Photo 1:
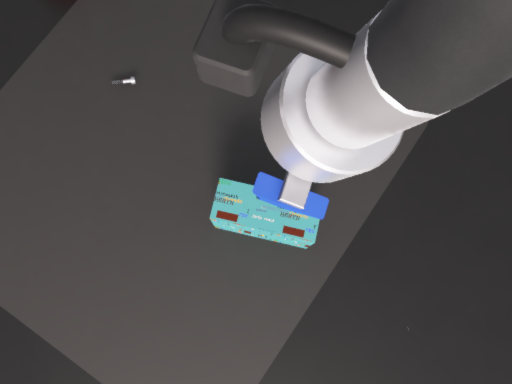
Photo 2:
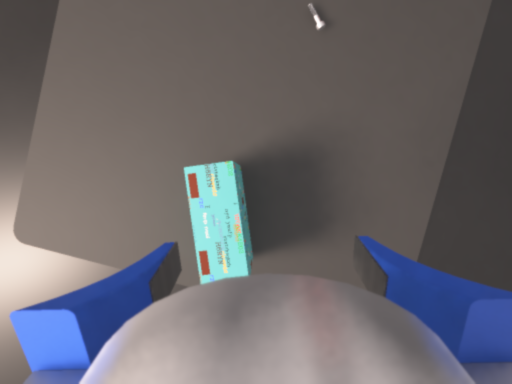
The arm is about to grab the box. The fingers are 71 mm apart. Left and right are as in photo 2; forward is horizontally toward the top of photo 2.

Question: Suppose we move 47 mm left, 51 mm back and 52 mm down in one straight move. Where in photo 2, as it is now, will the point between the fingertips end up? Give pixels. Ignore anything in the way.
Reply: (189, 309)

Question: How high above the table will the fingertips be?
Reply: 87 mm

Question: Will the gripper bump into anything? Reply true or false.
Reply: false

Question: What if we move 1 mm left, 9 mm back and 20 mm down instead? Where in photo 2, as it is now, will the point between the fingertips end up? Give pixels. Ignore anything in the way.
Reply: (262, 259)

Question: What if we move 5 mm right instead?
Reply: (278, 253)

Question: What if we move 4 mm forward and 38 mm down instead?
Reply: (265, 227)
